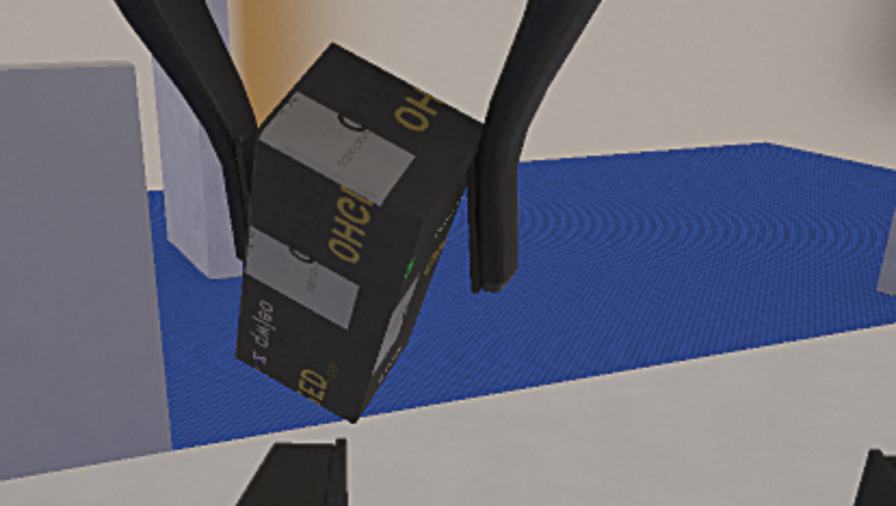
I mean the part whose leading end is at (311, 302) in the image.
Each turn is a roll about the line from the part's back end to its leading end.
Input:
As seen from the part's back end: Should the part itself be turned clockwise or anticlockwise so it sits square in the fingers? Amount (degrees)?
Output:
27° clockwise

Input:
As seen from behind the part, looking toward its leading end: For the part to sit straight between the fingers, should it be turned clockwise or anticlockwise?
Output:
Clockwise

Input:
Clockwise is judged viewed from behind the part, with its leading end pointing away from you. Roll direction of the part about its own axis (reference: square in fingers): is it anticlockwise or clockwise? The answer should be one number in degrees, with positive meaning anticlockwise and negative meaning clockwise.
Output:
27
